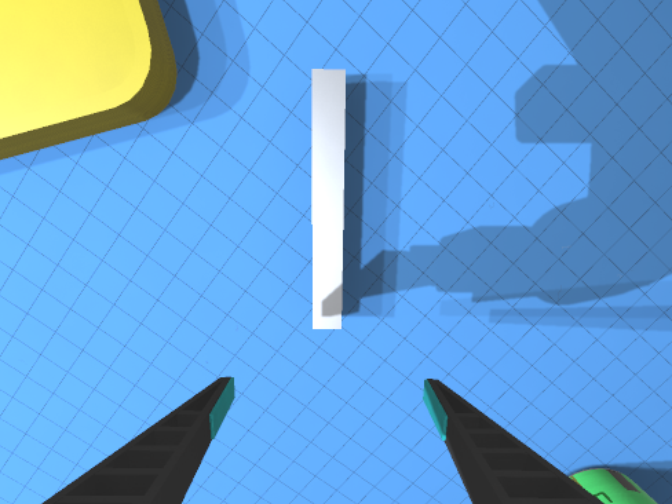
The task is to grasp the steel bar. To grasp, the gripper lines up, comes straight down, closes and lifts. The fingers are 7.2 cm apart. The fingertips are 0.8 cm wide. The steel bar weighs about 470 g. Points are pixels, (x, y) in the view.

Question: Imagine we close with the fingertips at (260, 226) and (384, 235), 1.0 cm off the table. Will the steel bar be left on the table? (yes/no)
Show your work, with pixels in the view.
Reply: Way in: clear.
The fingers overlap it by 1.7 cm from their tips.
Width at the pads: 1.6 cm
Once gripped, the pads press on it head-on.
Weight: about 470 g
Center of mass: (328, 209), 1.2 cm horizontally from the middle of where it's gripped
The pads can hold that.
Answer: no
